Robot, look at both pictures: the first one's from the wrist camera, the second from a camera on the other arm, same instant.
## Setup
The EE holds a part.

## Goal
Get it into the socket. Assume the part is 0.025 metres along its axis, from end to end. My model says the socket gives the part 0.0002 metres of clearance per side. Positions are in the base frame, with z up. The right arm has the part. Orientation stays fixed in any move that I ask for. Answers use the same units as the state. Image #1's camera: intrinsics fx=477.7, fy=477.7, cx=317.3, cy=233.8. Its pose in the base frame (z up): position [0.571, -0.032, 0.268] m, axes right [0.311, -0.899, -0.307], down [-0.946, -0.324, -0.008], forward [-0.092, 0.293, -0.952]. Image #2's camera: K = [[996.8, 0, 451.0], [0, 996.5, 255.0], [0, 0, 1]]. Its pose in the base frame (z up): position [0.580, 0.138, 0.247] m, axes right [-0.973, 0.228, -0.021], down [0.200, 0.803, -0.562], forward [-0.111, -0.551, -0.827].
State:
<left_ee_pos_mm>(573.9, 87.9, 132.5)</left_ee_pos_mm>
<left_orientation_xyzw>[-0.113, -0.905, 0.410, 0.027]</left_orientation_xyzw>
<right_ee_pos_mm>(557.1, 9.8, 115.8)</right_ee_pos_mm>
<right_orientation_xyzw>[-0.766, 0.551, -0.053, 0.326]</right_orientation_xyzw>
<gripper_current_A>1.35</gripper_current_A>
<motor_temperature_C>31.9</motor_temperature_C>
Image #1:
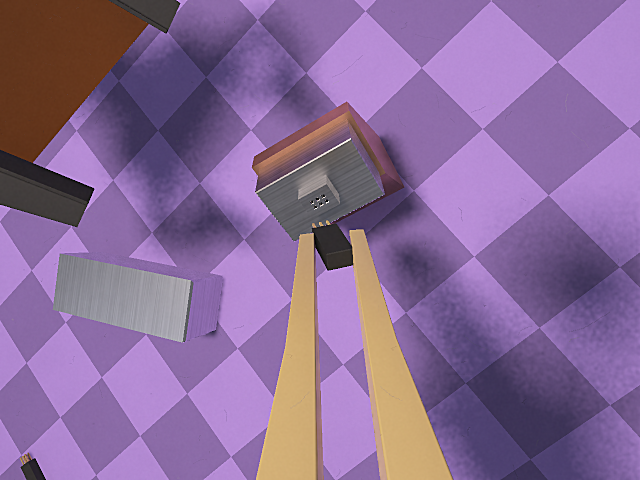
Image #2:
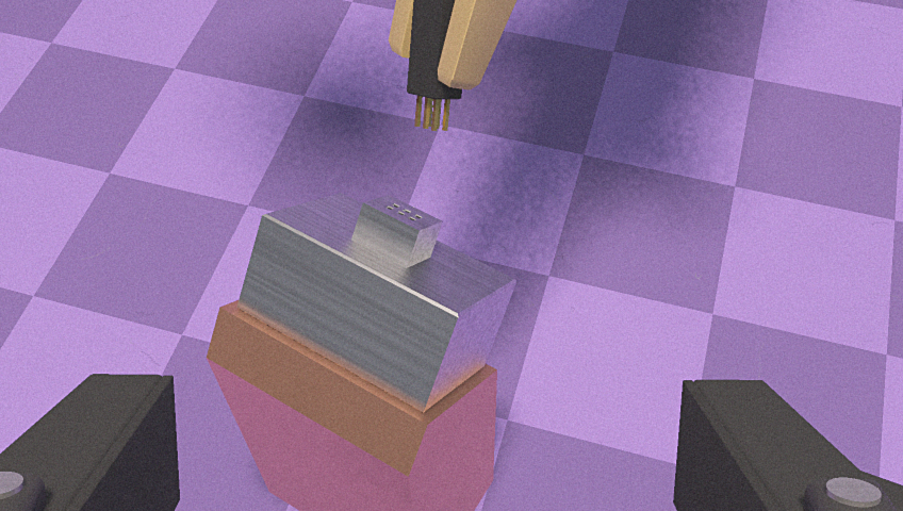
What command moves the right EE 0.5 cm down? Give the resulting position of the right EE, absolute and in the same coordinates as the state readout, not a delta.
(557.1, 9.8, 110.8)
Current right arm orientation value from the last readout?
[-0.766, 0.551, -0.053, 0.326]
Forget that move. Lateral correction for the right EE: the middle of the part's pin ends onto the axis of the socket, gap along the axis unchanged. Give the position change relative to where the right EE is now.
(0.0, 0.0, 0.0)
